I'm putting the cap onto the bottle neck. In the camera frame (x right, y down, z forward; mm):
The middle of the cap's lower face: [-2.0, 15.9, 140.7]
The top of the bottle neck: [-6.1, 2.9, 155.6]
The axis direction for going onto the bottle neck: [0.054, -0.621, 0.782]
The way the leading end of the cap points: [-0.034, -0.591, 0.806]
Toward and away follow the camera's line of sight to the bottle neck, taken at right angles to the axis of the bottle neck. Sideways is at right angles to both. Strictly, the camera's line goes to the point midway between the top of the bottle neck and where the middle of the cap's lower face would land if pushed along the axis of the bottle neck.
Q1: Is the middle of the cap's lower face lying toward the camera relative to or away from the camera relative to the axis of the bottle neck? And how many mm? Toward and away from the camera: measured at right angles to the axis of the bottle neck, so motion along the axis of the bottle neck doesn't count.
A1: 0.4 mm away
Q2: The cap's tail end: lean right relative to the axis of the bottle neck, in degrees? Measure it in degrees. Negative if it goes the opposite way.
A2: 5
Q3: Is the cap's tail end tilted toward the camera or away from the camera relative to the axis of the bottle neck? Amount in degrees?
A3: 3° toward
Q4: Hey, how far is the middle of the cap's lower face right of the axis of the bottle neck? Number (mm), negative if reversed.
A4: 5.2
